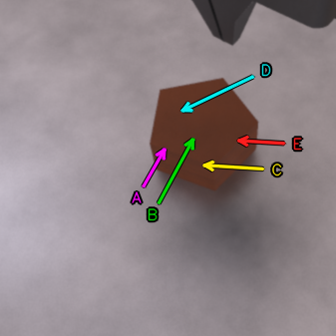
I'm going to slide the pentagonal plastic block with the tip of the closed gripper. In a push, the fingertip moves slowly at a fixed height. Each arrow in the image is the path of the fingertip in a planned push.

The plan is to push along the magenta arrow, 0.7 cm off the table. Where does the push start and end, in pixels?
From [143, 186] to [164, 149]

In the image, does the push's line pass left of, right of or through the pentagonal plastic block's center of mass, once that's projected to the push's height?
Left of it

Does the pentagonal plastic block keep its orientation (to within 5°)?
No.
